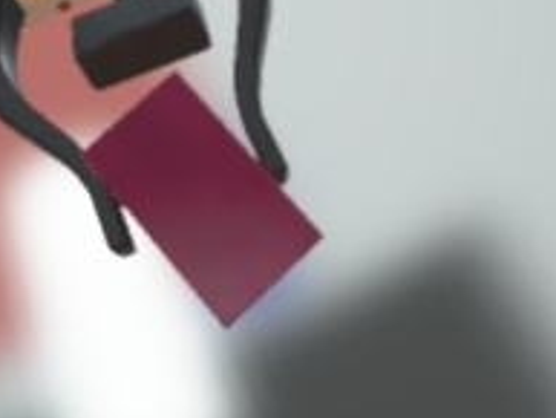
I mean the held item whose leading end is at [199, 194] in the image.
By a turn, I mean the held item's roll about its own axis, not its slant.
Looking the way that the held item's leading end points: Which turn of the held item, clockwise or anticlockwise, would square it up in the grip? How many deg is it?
17 degrees anticlockwise

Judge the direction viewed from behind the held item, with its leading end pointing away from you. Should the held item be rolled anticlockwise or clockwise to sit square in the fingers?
Anticlockwise
